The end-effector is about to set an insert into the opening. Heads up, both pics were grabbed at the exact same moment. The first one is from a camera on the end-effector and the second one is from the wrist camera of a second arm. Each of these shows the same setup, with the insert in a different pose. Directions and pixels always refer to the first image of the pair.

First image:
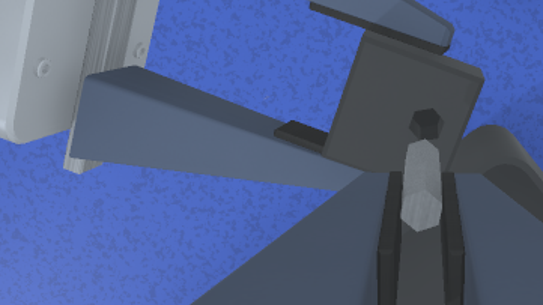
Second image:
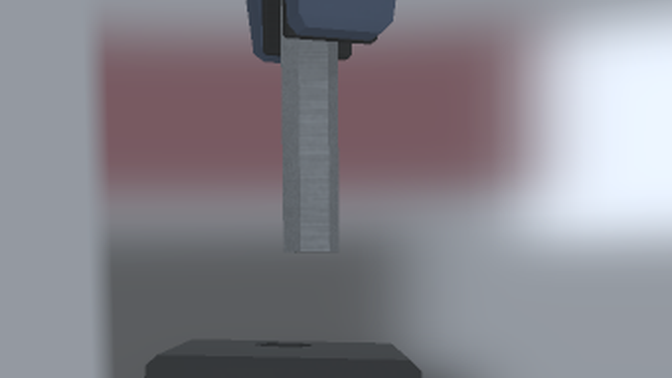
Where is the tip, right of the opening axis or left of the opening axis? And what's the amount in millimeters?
1.0 mm left
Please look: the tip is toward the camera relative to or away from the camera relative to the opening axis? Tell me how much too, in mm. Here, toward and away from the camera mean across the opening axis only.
3.6 mm away
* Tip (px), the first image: (422, 155)
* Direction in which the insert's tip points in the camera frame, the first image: [-0.01, -0.24, 0.97]

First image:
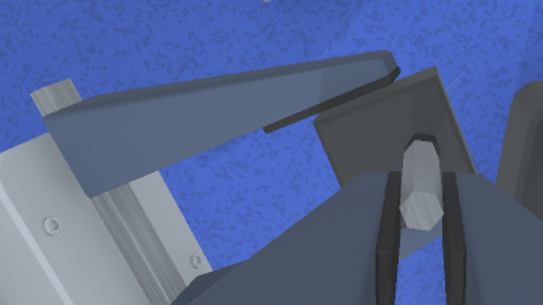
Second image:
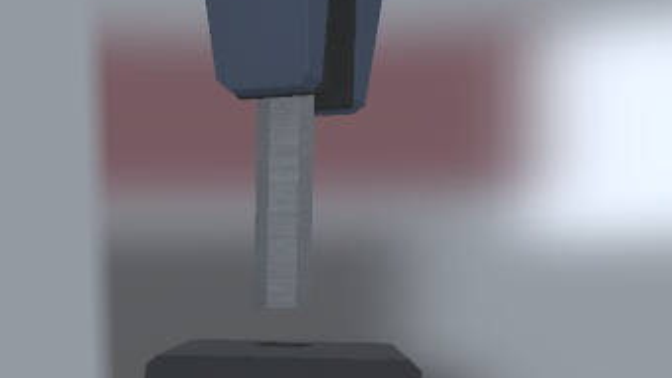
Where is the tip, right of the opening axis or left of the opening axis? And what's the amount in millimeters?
0.3 mm left
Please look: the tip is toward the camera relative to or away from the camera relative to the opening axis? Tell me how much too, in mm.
0.1 mm toward
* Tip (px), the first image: (421, 155)
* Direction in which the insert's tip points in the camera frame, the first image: [-0.01, -0.24, 0.97]

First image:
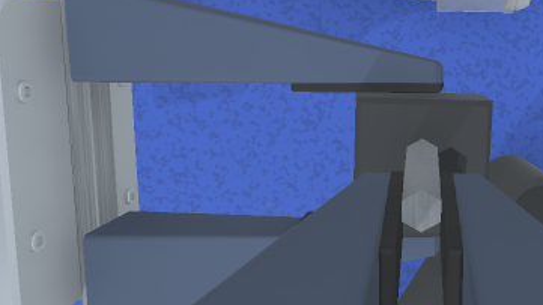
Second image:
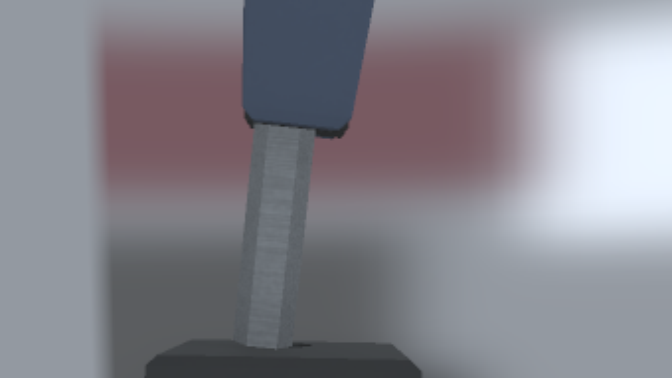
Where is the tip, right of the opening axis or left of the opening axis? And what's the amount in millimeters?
6.3 mm left
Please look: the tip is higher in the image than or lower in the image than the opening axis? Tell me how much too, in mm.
2.7 mm higher
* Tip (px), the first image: (422, 155)
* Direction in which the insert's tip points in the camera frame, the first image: [-0.01, -0.24, 0.97]

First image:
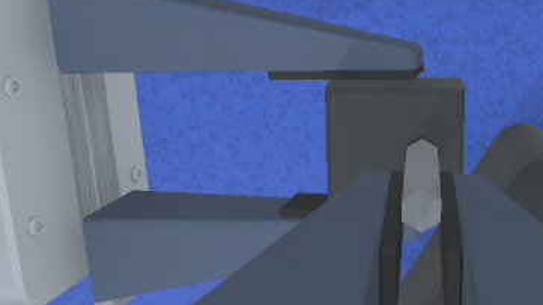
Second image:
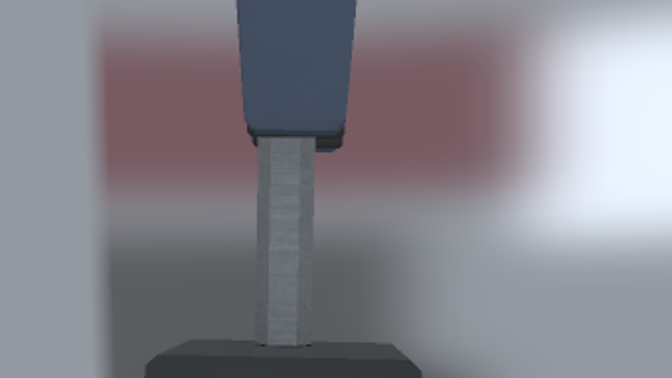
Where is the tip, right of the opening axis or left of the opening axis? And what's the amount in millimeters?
0.0 mm
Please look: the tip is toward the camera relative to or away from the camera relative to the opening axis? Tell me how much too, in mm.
0.0 mm
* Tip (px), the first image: (422, 155)
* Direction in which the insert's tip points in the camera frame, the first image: [-0.01, -0.24, 0.97]

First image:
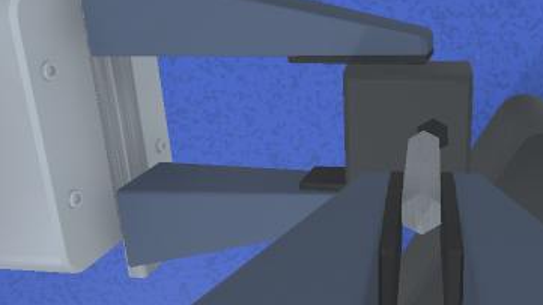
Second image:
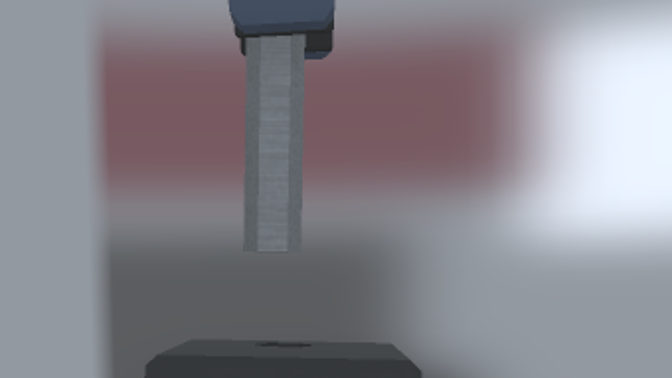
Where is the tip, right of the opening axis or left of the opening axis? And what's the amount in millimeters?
2.1 mm left
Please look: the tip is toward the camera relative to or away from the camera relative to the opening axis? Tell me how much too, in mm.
1.7 mm toward
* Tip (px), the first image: (424, 146)
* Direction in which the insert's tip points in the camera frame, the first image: [0.01, -0.31, 0.95]
